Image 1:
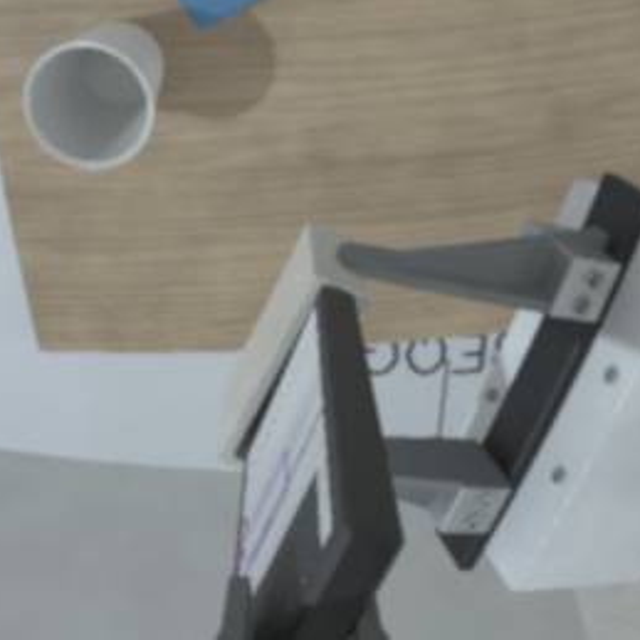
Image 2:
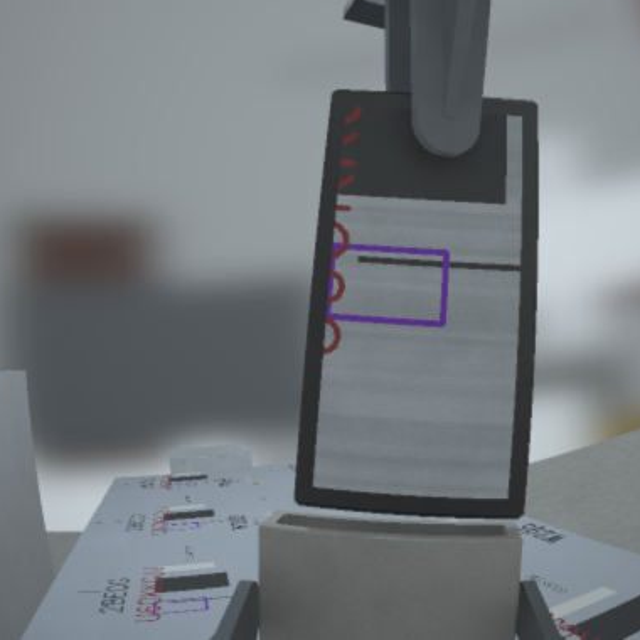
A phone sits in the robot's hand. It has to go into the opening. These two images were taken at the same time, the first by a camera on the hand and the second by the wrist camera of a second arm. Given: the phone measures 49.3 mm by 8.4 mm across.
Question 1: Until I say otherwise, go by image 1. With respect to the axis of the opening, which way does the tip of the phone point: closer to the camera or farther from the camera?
farther

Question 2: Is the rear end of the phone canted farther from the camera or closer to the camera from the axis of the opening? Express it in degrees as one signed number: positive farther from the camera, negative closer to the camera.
-3

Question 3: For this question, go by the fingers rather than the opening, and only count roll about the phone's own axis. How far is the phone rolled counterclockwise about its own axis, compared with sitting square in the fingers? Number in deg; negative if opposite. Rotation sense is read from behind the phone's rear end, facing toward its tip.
-22

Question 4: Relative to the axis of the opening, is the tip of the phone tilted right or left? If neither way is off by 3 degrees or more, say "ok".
ok

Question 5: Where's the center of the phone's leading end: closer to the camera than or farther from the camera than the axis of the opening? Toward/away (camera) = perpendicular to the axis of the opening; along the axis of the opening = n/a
closer

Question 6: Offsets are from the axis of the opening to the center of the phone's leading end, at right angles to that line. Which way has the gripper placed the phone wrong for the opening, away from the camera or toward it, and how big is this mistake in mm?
Toward the camera, 3.3 mm.

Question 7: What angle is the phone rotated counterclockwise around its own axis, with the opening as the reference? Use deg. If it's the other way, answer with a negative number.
+4
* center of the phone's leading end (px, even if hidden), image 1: (298, 379)
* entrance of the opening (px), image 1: (291, 384)
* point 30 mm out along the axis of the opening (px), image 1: (293, 452)
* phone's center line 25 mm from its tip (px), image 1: (299, 430)
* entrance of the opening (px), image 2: (391, 527)
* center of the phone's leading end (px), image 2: (408, 512)
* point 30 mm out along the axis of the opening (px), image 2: (395, 395)
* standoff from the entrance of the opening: 3.7 mm
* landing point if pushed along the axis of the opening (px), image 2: (408, 528)
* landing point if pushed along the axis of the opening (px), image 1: (298, 372)
